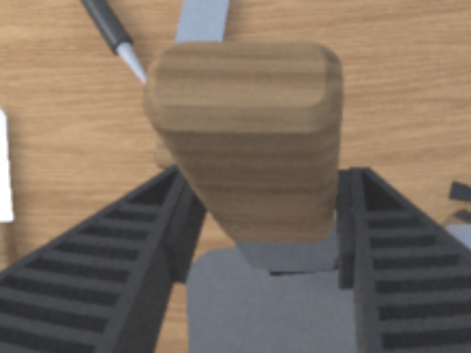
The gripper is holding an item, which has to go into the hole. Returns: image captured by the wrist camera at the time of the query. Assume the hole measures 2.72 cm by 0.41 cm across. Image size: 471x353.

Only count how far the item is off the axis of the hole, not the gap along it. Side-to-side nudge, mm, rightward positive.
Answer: 5.0 mm

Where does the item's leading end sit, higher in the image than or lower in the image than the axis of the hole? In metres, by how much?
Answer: Lower, 0.0024 m

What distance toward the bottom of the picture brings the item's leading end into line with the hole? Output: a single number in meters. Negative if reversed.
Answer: -0.0024

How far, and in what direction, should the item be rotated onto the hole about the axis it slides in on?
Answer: 6 degrees counterclockwise
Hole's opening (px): [310, 266]
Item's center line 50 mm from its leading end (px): [282, 233]
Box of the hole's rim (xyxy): [268, 256, 353, 276]
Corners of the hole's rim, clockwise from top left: [268, 264], [351, 256], [353, 267], [269, 276]
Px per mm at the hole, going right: 3.1
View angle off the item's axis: 10°
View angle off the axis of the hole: 10°

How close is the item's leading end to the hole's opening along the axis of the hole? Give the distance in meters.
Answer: Can't tell exactly from nearly end-on: about 0.0000 to 0.0090 m. A look from the side would settle it.
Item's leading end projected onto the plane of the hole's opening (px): [295, 273]
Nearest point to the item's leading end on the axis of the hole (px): [310, 263]
